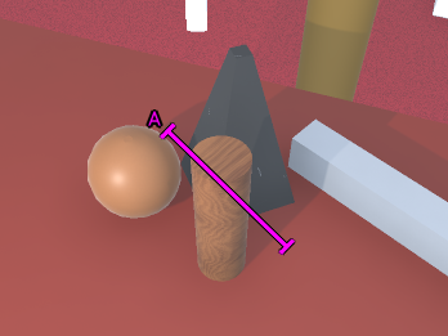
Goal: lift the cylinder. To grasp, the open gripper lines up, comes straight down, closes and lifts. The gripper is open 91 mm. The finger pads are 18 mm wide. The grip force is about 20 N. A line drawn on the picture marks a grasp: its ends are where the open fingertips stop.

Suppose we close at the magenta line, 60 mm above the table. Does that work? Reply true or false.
true
